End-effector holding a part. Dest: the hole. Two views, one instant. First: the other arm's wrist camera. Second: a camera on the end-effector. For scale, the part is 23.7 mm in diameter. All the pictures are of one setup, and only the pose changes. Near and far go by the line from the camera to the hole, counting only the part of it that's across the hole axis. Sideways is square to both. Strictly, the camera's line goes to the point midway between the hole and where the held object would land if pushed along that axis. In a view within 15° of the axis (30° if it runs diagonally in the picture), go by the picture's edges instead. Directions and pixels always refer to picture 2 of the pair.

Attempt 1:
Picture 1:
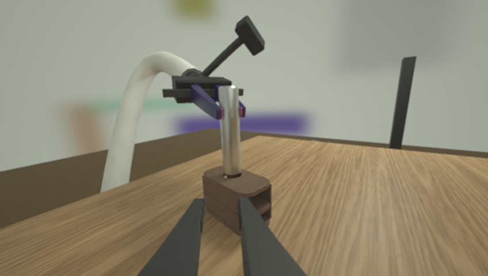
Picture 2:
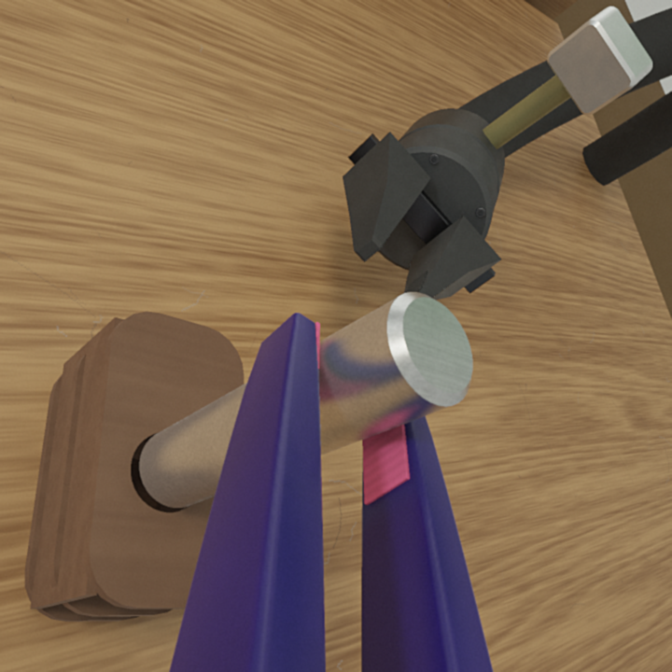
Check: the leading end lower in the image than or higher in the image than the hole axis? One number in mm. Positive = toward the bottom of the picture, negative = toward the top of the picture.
0.0

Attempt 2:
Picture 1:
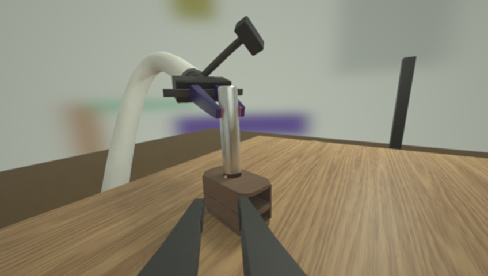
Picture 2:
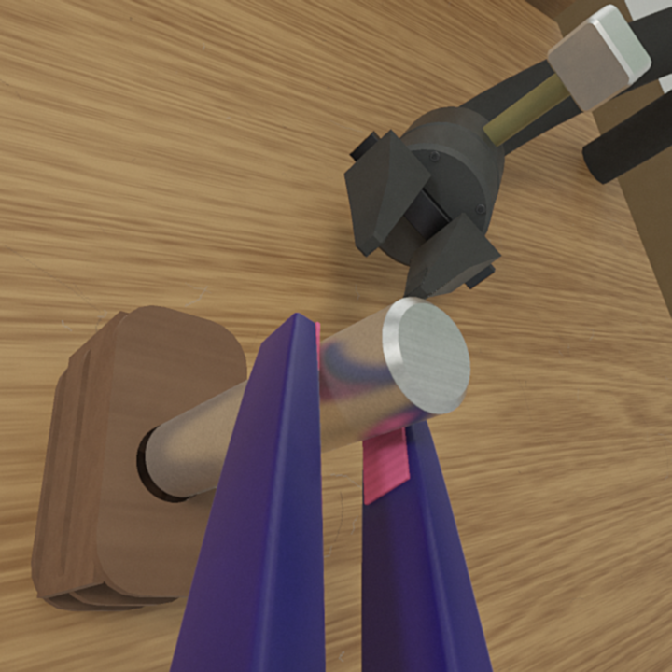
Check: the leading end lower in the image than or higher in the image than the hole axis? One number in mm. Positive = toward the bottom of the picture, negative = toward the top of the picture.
-0.3

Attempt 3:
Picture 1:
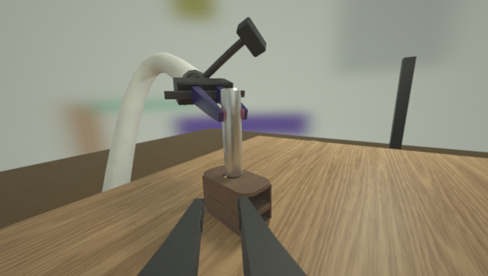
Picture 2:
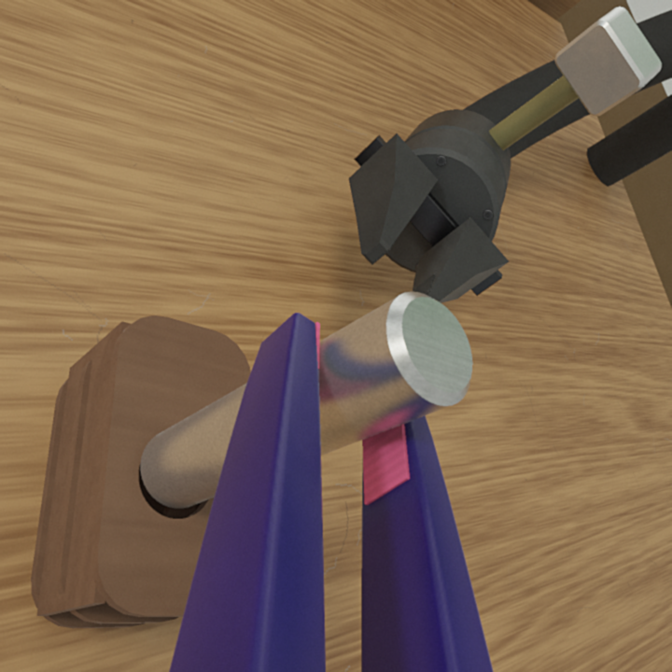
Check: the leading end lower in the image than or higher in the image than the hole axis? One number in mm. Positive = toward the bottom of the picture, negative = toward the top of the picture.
-2.4

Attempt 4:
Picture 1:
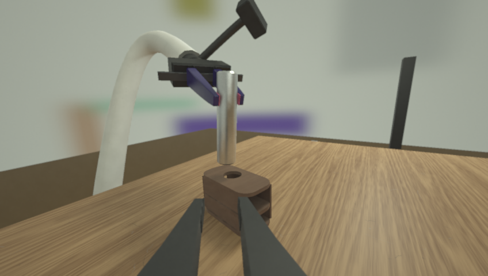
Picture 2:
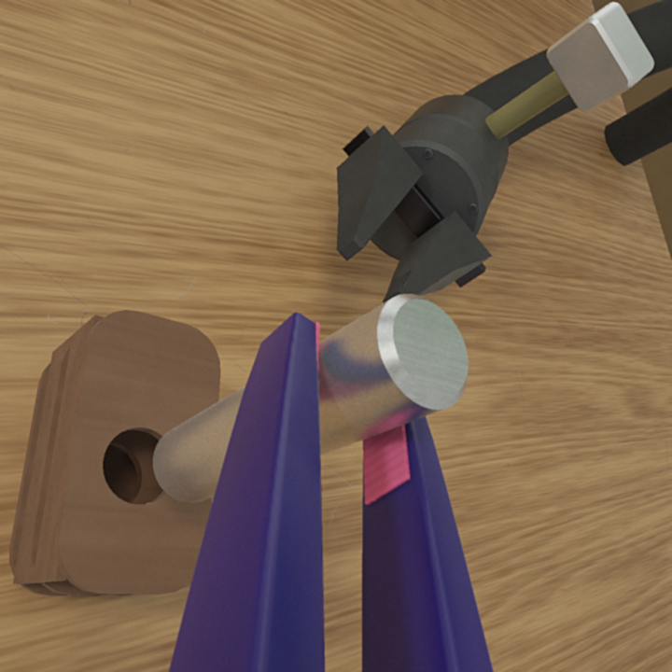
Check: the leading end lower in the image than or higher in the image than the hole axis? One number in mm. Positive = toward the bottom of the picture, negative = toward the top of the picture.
4.7

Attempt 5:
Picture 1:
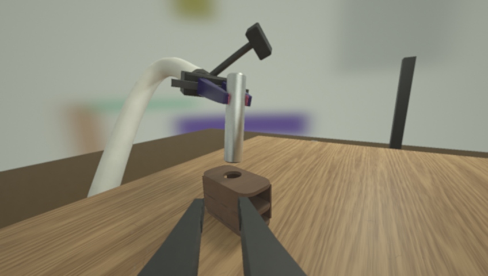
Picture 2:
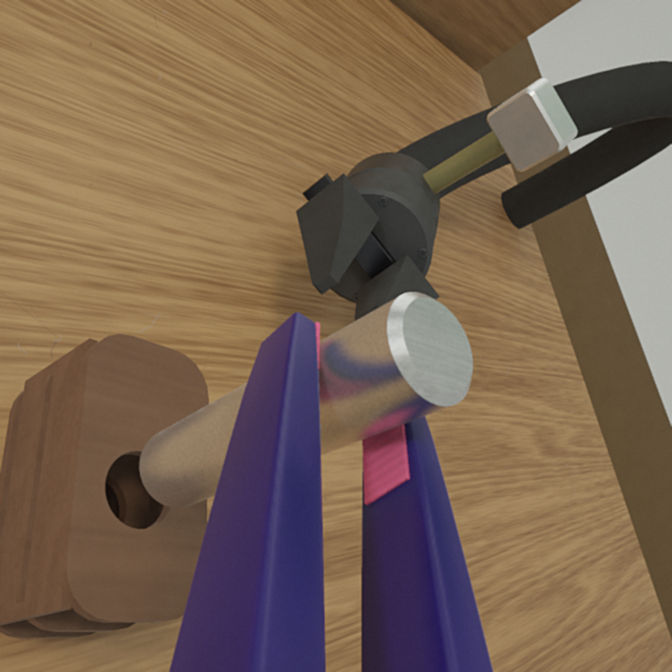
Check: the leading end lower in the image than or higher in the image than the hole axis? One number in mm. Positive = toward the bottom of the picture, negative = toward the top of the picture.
-2.0

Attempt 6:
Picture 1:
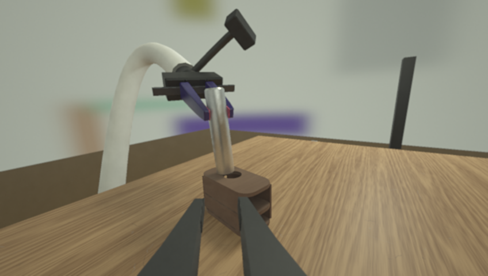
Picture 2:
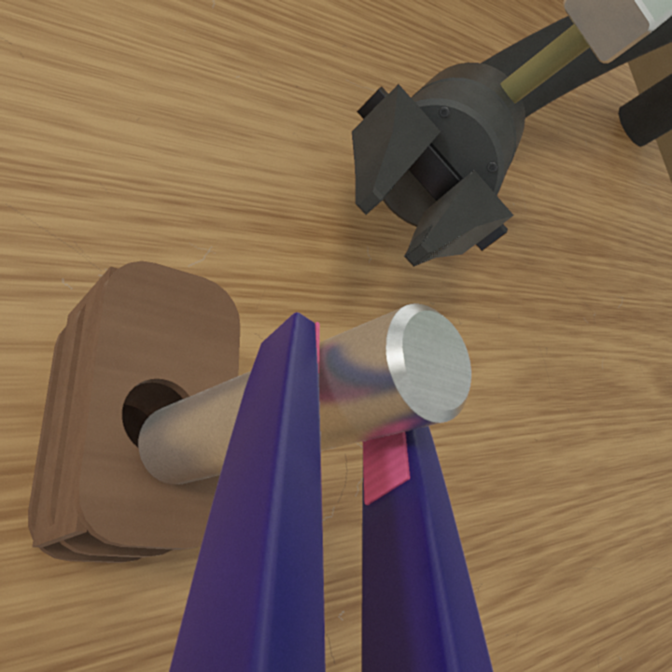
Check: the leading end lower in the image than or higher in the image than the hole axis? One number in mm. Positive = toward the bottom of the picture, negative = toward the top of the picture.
9.6
